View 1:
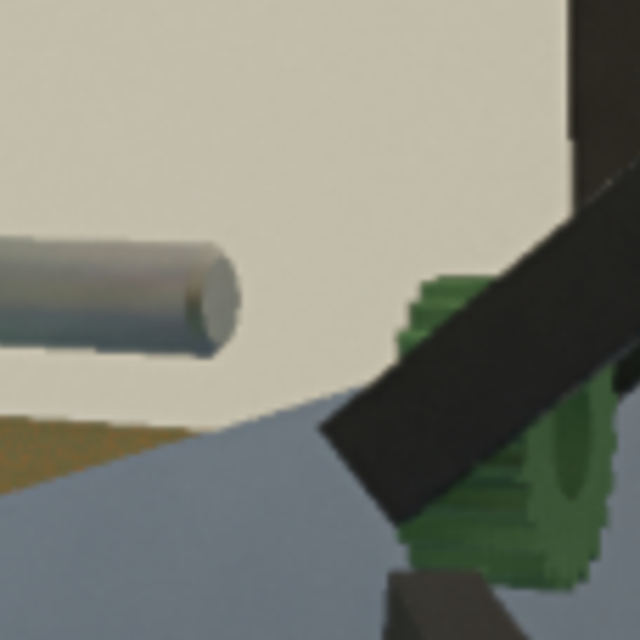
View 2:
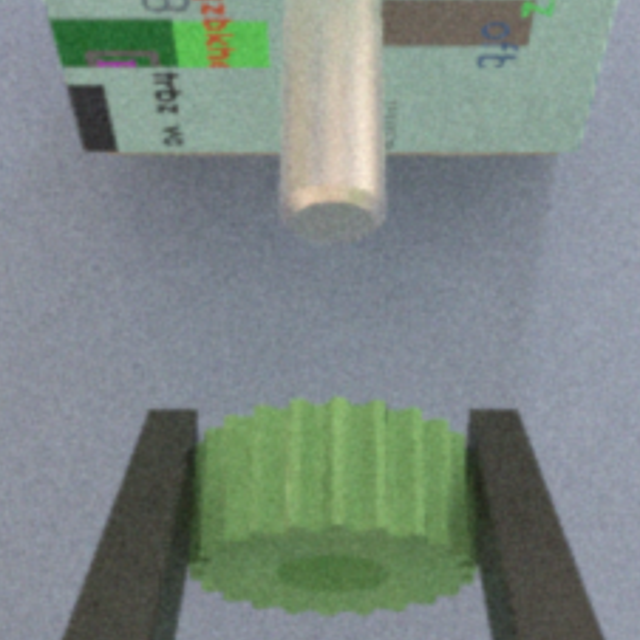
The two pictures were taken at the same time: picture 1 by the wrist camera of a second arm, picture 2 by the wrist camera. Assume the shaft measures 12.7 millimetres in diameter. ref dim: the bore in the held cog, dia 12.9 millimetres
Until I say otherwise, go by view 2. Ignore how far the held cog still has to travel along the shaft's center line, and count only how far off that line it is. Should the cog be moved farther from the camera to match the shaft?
No
